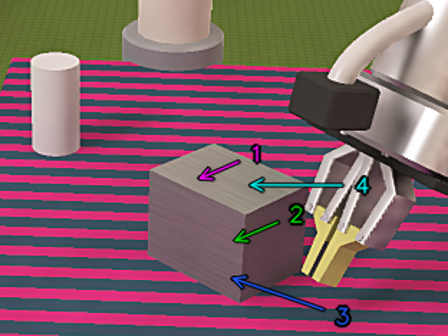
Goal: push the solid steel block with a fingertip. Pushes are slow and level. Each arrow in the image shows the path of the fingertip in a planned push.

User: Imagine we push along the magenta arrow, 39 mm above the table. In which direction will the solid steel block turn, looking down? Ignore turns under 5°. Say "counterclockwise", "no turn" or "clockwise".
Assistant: counterclockwise
